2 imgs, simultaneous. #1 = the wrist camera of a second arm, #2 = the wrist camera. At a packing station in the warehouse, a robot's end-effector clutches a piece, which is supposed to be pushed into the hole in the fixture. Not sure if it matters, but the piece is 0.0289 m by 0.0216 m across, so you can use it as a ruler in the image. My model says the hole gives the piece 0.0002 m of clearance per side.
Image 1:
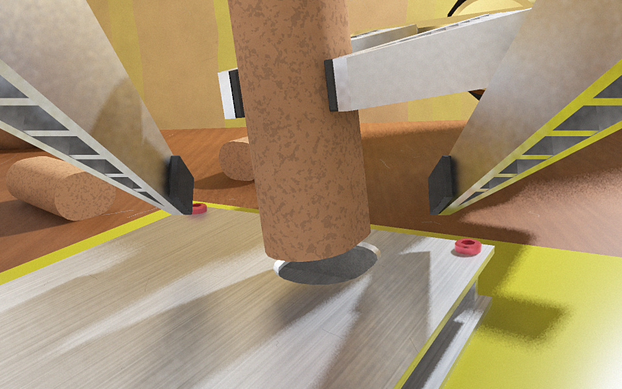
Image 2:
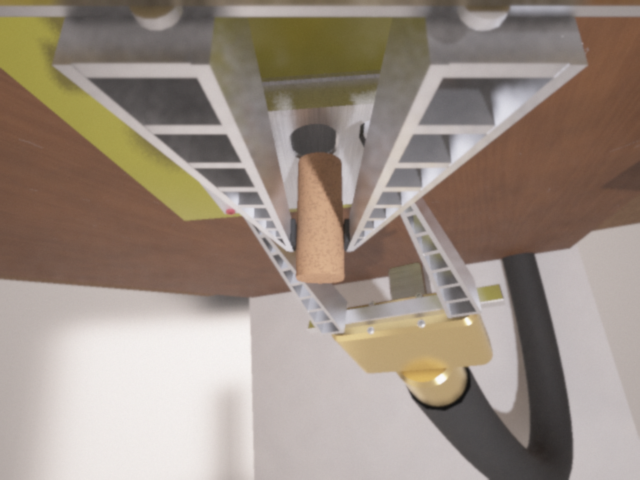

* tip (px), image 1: (319, 239)
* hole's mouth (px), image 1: (328, 259)
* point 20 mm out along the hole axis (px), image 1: (325, 183)
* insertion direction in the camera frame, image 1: [0.04, 0.96, 0.27]
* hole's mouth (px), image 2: (313, 143)
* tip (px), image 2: (319, 167)
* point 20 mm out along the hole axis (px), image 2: (317, 181)
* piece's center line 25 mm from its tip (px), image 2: (319, 214)
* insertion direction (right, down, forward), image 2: [-0.09, -0.96, 0.28]
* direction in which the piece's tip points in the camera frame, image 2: [0.00, -0.96, 0.27]
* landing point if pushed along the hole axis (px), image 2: (318, 152)
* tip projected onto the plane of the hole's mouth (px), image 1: (320, 272)
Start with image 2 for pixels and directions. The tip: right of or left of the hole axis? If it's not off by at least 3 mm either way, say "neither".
neither
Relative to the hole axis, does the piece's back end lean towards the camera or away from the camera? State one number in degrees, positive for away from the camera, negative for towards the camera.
0
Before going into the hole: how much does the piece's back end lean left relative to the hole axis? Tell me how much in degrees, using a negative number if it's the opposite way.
5
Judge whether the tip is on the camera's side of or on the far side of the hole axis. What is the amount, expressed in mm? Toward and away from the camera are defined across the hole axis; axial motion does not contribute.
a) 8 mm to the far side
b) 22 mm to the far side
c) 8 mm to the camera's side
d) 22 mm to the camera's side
a
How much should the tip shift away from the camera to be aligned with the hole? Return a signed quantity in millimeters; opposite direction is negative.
-8
